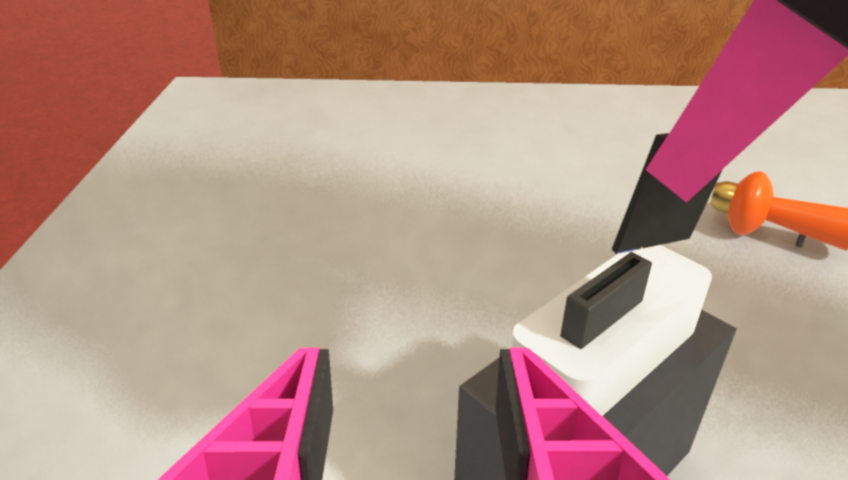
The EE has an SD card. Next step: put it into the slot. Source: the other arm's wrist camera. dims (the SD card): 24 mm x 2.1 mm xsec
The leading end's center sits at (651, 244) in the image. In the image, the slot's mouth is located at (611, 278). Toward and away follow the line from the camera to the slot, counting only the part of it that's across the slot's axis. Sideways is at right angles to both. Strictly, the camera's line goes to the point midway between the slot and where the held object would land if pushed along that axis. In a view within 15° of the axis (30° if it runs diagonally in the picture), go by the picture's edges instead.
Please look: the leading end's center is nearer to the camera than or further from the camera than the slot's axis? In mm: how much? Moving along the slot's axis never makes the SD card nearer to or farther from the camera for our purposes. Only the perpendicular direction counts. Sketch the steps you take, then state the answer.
Leading end at (651, 244), slot at (611, 278)
Gap along the axis ≈ 10.8 mm
Pushed straight in, it lands at (642, 278)
Its miss has a component of 7.2 px further from the camera
Scale that way ≈ 2.3 px/mm
Offset = 7.2 / 2.3 = 3.1 mm
Final answer: further, 3.1 mm
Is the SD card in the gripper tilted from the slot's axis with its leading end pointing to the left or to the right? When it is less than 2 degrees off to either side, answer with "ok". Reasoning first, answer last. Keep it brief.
Leading end at (651, 244)
10 mm back along its center line: (665, 212)
If it were straight, that would be at (659, 211)
The difference has a component of 5.7 px to the right
At about 4.38 px/mm, that's 5.7 / 4.38 = 1.3 mm
Its rear end leans asin(1.3 / 10) = 7° that way, so its leading end points to the left
Final answer: left
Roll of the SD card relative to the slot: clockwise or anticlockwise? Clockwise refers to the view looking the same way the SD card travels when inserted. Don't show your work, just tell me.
clockwise
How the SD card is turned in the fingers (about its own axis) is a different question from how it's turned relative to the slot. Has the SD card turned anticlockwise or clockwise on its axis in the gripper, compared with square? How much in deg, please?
clockwise, 27 degrees
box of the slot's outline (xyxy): [578, 257, 641, 301]
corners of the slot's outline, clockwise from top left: (578, 296), (633, 257), (641, 261), (587, 301)
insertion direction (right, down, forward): [0.00, 0.81, 0.58]
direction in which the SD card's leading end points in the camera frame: [-0.13, 0.79, 0.60]
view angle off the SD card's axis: 58 degrees
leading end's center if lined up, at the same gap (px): (618, 244)
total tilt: 8 degrees
